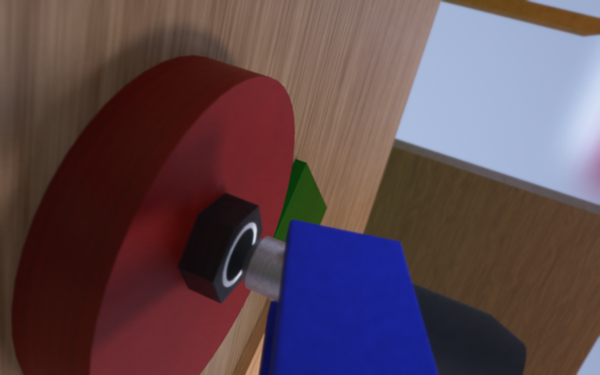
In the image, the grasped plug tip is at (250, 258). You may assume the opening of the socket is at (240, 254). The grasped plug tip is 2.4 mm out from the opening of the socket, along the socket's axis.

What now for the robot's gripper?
It's lined up and straight, so slide it straight in.
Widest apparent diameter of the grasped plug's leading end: 39 px
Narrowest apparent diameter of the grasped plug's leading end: 10 px
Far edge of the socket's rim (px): (247, 257)
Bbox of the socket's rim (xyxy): [225, 228, 253, 281]
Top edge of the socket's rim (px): (251, 228)
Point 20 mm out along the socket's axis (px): (329, 291)
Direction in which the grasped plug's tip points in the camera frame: [-0.91, -0.33, 0.23]
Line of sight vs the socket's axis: 73 degrees
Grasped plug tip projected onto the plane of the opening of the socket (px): (240, 254)
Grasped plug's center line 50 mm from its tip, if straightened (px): (493, 361)
